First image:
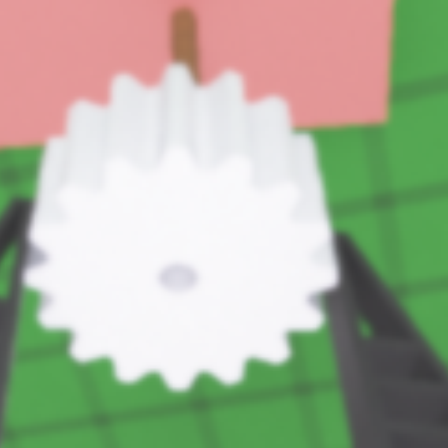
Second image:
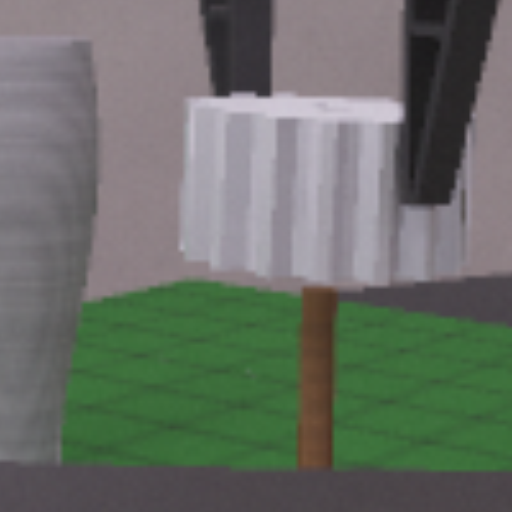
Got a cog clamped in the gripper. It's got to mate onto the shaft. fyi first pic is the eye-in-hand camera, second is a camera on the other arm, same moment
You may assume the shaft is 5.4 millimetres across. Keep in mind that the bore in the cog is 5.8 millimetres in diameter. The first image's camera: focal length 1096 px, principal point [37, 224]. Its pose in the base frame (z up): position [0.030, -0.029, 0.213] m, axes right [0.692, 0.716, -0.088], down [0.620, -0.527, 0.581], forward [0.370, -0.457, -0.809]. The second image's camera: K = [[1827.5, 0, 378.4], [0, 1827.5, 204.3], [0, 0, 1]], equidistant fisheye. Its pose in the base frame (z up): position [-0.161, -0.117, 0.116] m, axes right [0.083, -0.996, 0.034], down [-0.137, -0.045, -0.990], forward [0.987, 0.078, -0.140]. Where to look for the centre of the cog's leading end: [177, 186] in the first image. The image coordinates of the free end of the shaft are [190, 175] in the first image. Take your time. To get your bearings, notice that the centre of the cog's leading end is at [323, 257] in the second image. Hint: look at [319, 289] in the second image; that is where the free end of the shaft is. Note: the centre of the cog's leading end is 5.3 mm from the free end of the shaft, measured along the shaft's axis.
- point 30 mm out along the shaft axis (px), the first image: [195, 294]
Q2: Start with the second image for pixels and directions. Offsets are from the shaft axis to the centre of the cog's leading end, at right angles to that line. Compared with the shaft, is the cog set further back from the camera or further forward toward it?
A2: Further forward
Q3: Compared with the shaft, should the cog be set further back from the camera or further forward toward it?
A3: Further back
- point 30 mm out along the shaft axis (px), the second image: [325, 89]
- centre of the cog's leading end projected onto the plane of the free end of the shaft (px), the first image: [177, 168]
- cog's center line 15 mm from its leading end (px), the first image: [177, 246]
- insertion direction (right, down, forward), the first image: [0.09, -0.58, 0.81]
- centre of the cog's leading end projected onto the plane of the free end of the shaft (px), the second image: [322, 292]
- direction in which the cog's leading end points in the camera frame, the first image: [0.10, -0.60, 0.80]
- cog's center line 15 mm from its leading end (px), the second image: [329, 156]
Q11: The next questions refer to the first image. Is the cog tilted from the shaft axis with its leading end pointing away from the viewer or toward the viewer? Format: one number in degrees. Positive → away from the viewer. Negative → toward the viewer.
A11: -1.1
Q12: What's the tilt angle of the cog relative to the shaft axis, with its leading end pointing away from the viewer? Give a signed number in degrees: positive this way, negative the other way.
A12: -1.1
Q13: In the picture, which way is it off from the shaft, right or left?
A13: left
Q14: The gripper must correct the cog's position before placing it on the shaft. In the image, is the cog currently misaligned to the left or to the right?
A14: To the left
